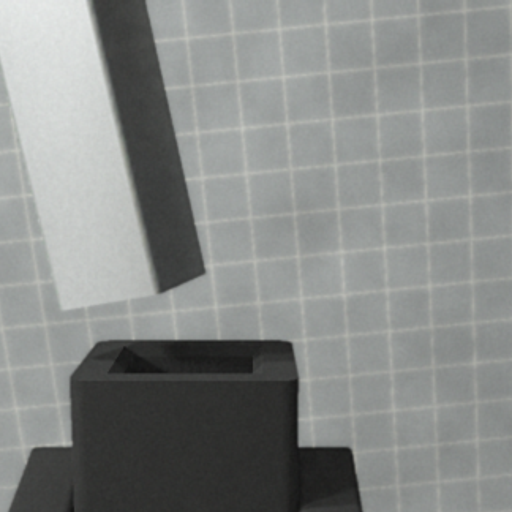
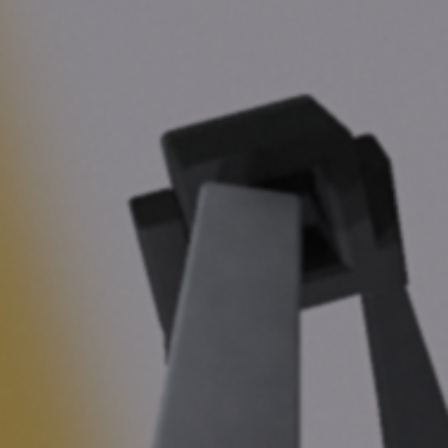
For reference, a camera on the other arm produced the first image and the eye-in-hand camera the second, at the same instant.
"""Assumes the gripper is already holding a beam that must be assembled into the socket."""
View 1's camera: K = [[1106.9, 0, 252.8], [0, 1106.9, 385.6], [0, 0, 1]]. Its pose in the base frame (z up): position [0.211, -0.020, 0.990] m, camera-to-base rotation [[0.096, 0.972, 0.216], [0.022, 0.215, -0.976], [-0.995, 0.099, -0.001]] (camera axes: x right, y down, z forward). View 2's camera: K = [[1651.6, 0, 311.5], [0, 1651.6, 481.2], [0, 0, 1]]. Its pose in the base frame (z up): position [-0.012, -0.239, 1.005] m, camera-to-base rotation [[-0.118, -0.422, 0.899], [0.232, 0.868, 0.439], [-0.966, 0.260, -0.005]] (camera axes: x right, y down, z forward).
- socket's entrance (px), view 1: (189, 358)
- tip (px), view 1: (135, 291)
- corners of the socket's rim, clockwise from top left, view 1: (133, 347), (252, 347), (252, 371), (118, 371)
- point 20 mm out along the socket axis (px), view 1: (187, 201)
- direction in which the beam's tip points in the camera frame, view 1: [0.21, 0.96, 0.20]
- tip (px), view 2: (245, 236)
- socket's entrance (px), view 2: (284, 230)
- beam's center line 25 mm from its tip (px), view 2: (239, 292)
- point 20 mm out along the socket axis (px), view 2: (311, 265)
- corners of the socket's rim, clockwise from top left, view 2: (222, 194), (323, 166), (345, 264), (246, 292)
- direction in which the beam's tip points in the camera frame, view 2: [-0.01, -0.44, 0.90]
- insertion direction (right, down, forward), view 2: [-0.21, -0.40, 0.89]
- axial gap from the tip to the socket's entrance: 8.2 mm
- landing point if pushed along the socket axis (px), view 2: (236, 222)
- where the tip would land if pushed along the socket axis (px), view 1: (136, 353)
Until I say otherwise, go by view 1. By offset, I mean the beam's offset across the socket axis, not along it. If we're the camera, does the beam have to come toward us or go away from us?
toward us
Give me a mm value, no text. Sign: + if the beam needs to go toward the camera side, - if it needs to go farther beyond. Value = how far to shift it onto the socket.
3.8
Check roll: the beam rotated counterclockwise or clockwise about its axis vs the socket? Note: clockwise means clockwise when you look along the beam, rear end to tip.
clockwise
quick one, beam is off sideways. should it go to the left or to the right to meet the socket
to the right
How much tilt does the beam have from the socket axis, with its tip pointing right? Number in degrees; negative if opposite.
12
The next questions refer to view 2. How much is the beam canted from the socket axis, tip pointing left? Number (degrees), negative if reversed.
-12
